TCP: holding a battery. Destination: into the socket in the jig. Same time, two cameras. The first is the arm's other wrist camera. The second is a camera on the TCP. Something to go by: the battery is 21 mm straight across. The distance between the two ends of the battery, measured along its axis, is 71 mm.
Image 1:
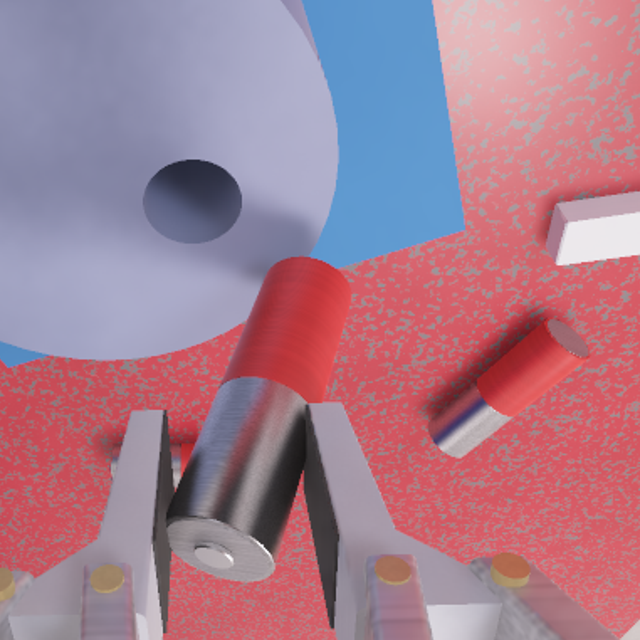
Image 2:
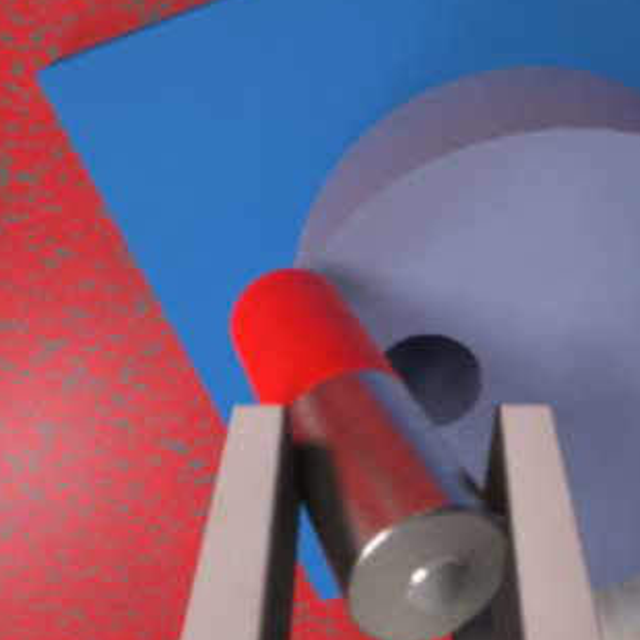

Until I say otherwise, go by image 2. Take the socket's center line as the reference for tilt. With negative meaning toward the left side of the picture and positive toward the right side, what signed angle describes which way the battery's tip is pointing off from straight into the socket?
-20°

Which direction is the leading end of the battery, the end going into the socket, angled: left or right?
left

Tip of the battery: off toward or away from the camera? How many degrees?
Away, 2°

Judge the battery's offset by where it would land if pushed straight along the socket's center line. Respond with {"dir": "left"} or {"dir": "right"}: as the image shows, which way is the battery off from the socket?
{"dir": "left"}

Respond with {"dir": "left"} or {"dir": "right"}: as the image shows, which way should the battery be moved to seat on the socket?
{"dir": "right"}

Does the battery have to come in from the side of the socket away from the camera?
No

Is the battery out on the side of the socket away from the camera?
No

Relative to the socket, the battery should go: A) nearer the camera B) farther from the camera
B
